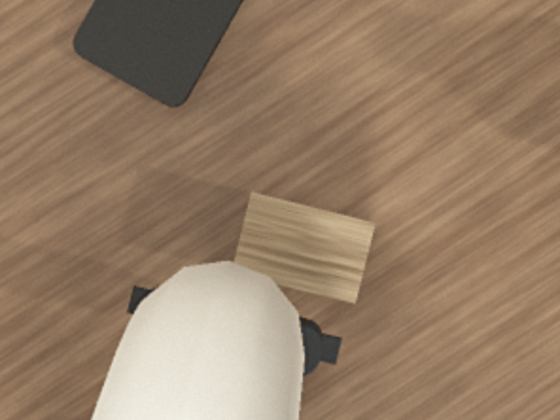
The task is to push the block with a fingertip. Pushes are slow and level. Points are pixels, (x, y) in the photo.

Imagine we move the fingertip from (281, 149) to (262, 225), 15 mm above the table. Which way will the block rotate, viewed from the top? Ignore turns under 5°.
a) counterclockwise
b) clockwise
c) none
a
